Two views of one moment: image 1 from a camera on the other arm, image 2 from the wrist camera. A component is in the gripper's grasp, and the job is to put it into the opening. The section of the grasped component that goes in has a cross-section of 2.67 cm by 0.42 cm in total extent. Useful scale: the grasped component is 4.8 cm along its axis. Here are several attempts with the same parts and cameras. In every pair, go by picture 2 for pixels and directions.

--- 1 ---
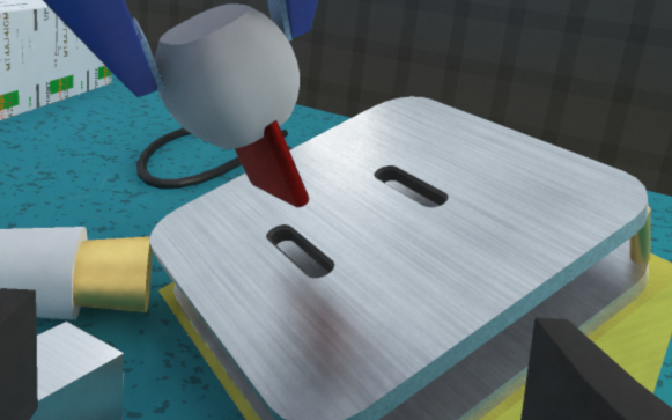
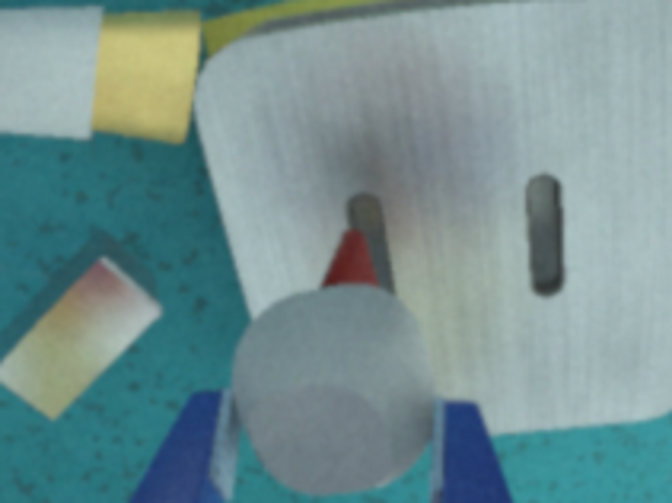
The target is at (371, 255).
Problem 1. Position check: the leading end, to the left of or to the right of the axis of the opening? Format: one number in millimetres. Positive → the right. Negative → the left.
0.2
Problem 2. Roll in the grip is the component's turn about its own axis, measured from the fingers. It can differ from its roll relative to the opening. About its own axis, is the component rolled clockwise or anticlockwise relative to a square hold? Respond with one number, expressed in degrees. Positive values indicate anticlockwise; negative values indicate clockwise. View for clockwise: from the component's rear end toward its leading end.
14
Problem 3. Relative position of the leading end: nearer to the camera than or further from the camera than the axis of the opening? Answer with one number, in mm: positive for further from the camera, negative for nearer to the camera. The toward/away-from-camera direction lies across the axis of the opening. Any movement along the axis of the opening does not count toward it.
-2.5
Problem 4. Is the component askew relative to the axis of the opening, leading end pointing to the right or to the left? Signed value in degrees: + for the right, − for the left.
5
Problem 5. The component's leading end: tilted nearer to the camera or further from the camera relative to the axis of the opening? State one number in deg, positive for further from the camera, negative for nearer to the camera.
2
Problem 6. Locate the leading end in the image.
(368, 286)
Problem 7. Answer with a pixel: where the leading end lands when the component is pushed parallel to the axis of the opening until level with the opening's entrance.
(373, 245)
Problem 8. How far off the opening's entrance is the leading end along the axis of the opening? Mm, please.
17.8 mm

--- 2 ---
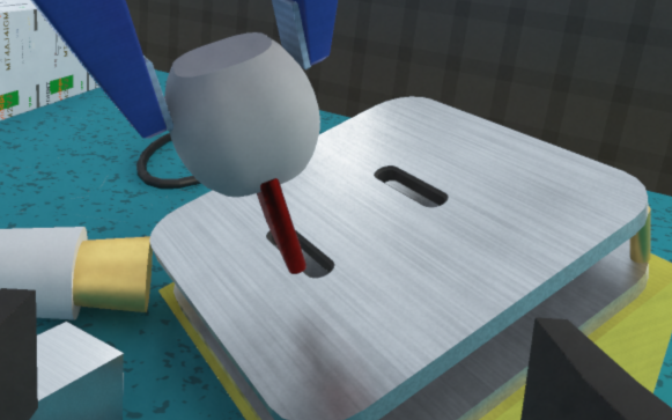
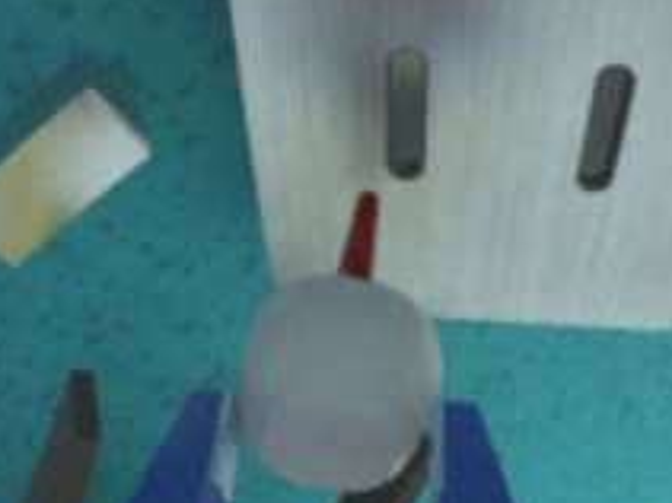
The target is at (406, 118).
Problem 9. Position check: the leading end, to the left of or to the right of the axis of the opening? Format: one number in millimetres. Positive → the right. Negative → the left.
-6.7
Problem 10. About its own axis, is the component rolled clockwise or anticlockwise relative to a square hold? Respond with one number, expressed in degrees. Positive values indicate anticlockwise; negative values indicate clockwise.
-14
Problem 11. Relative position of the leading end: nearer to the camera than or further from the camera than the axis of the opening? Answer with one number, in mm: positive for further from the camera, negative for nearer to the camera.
18.8
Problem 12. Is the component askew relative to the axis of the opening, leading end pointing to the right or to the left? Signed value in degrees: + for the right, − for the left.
-1
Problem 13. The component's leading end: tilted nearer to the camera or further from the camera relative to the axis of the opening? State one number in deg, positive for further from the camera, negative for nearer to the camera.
2
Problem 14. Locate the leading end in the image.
(355, 242)
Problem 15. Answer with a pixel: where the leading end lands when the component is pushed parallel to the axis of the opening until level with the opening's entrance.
(363, 190)
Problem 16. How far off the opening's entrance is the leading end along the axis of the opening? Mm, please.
16.6 mm

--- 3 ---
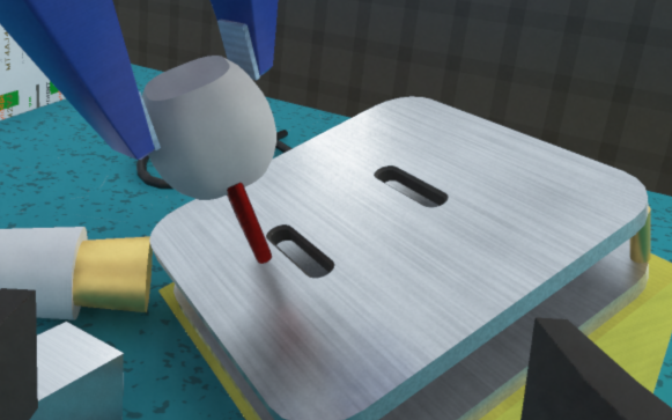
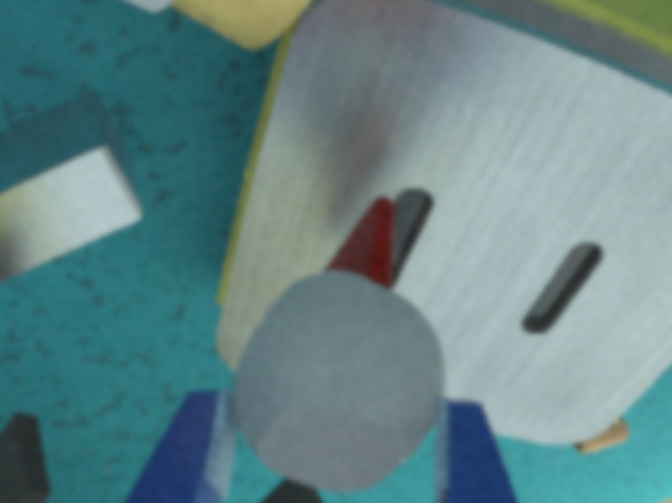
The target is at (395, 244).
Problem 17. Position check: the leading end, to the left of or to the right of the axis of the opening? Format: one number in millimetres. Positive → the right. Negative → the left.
-7.9
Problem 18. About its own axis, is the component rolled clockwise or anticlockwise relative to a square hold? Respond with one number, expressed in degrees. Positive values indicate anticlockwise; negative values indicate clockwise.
-30
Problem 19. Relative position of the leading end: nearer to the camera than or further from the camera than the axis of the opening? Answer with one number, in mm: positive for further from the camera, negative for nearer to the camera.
-6.5
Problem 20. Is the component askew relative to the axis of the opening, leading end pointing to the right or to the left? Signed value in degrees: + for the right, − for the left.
1
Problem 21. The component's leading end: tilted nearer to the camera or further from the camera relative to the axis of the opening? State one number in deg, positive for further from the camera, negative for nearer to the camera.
1
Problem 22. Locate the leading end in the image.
(355, 242)
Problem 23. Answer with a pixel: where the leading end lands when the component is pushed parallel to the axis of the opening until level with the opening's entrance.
(357, 217)
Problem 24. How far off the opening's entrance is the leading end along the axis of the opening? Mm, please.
7.6 mm
